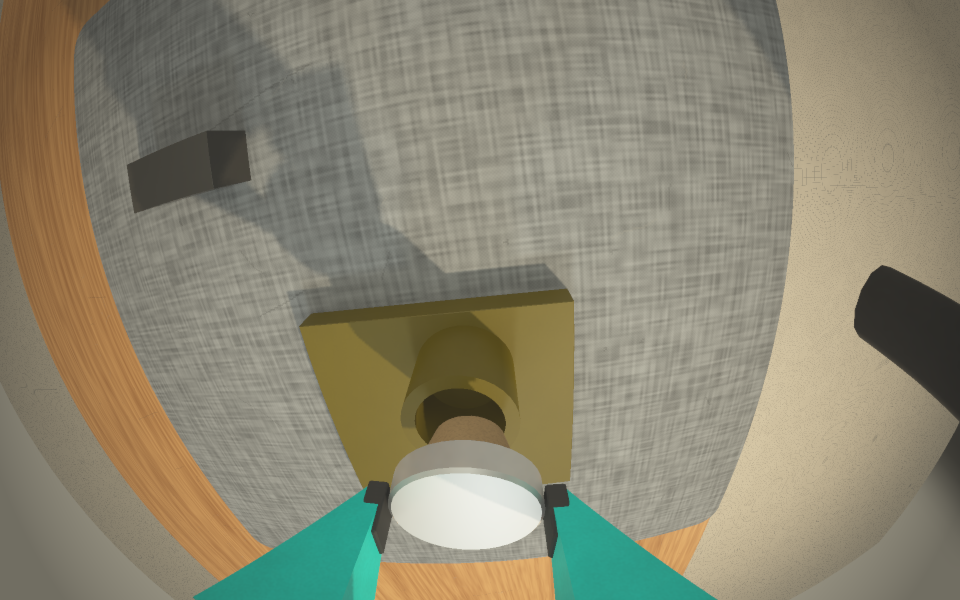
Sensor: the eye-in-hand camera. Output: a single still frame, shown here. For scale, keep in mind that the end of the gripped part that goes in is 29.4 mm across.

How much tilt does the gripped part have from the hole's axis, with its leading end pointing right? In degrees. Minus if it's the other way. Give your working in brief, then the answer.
Leading end at [469, 441]
20 mm back along its center line: [467, 492]
If it were straight, that would be at [467, 490]
The difference has a component of 0.3 px right
At about 3.67 px/mm, that's 0.3 / 3.67 = 0.1 mm
Its rear end leans asin(0.1 / 20) = 0° that way
Answer: 0

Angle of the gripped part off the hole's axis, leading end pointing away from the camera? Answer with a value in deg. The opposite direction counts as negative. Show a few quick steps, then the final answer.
If it were straight, the gripped part would be seen about 44° from end-on
It's seen about 47° from end-on
Its rear end leans 47 - 44 = 3° away from the camera, so its leading end points toward the camera
Answer: -3
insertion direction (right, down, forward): [0.00, -0.38, 0.93]
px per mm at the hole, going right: 3.1
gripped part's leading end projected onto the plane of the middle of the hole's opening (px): [470, 425]
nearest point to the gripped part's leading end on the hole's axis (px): [458, 440]
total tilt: 3°
